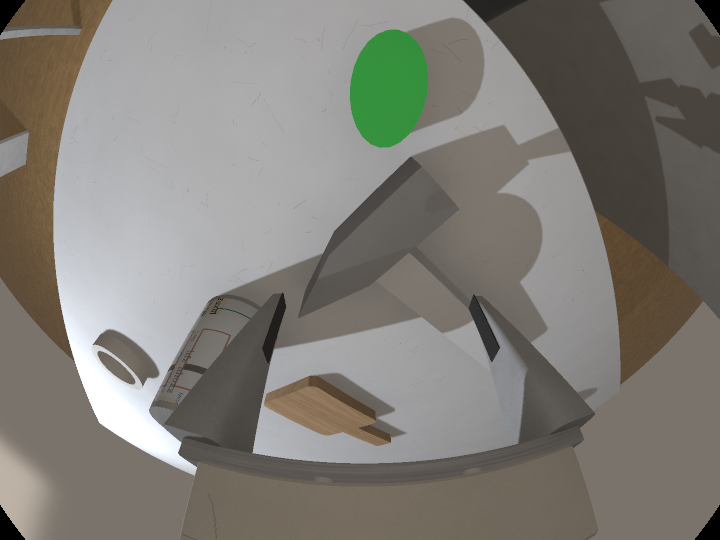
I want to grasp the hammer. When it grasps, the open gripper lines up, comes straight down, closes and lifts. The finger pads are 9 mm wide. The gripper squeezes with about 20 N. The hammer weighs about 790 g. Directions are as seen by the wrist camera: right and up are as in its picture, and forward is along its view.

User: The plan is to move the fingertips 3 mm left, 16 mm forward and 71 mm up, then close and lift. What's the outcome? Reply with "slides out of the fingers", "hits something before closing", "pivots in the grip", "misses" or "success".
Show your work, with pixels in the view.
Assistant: Open fingertips: [291, 163] and [449, 167]
Their height above the table: 17 mm
Way in: clear.
The fingers overlap it by 14 mm from their tips.
They meet a corner or a slope.
That's too steep for friction to hold.
Answer: slides out of the fingers

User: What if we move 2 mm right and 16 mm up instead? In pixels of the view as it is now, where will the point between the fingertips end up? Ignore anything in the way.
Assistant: [384, 265]

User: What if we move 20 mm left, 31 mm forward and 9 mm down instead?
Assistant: [341, 310]

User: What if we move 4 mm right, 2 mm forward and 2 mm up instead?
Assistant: [388, 297]

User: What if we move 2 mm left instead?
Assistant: [375, 302]

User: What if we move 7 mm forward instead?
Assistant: [379, 300]

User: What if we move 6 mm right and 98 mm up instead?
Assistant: [390, 104]

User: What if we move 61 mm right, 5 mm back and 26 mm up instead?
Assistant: [508, 244]

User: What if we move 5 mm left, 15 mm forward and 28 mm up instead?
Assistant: [369, 241]
